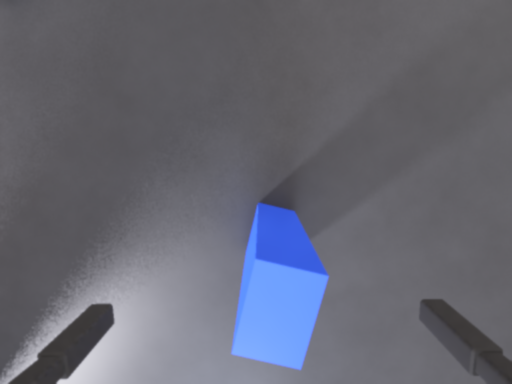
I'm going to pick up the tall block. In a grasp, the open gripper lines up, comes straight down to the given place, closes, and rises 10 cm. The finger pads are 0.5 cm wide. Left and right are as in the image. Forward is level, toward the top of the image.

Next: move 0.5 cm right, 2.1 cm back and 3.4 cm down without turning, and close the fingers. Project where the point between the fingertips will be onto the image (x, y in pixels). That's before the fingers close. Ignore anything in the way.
[275, 310]

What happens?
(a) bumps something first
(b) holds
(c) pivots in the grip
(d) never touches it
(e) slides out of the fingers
b

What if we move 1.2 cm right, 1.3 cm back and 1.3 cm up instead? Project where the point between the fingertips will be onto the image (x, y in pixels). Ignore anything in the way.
[305, 378]

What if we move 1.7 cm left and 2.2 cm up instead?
[201, 360]
